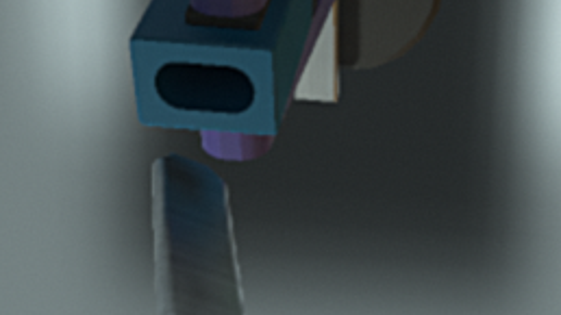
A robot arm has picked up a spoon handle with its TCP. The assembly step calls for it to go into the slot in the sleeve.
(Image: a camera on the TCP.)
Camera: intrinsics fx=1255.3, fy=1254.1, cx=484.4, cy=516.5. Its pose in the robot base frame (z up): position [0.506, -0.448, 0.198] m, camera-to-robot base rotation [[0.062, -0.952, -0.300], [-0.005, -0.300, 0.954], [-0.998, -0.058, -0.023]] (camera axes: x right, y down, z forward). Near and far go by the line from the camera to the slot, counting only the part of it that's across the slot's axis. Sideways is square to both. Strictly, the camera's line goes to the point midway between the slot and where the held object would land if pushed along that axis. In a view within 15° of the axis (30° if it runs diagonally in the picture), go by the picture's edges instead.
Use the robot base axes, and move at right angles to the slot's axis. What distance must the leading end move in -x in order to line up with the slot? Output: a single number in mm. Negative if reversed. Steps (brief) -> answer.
Move right ≈ -1.7 mm, along [-0.39, 0.19, -0.90]
Move away from the camera ≈ -3.8 mm, along [-0.81, 0.39, 0.43]
x: -1.7 × -0.39 + -3.8 × -0.81 = 3.7 mm
So: -3.7
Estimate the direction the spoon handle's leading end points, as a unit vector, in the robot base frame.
[0.33, 0.91, 0.23]
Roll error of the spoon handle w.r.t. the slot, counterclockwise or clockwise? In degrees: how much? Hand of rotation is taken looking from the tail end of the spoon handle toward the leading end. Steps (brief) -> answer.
Across its leading end, its midline runs from [166, 157] to [210, 174]
Matched to the slot, that would run from [165, 166] to [211, 165]
So it's rolled about 24° clockwise
So: 24° clockwise
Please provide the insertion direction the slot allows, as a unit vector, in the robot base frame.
[0.44, 0.90, 0.00]
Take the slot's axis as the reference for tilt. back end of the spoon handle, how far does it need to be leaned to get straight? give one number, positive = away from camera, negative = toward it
+11°
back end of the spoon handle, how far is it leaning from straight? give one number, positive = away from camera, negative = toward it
-11°
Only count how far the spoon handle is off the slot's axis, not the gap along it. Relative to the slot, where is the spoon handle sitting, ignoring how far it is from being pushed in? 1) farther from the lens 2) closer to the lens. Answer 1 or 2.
1
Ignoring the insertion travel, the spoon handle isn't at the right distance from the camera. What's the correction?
Bring it closer to the camera.
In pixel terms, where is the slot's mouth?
[204, 88]
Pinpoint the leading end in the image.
[188, 165]
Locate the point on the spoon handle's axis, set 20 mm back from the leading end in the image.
[195, 236]
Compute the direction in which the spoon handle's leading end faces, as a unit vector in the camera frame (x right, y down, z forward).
[-0.22, -0.60, 0.77]
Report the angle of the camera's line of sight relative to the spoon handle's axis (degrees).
22
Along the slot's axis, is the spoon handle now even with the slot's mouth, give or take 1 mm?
no
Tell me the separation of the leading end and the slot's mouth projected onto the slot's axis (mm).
12.5
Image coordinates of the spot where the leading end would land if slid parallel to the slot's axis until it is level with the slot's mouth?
[207, 119]
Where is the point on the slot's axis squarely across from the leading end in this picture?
[185, 133]
